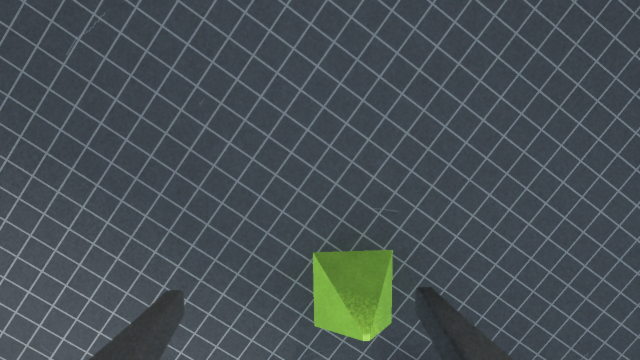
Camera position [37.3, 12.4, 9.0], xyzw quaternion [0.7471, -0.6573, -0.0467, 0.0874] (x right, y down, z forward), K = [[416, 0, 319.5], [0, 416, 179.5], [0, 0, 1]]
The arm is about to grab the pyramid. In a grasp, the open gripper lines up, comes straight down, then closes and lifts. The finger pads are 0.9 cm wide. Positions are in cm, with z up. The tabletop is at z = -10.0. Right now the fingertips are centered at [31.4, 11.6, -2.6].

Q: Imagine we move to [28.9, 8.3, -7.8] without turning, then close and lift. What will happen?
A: It's held firmly, and lifts cleanly.

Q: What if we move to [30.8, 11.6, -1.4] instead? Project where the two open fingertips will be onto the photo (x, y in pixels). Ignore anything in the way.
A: [170, 345] and [422, 340]

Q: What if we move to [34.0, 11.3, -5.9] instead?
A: [223, 194] and [411, 194]

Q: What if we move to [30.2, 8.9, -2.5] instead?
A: [272, 347] and [494, 343]
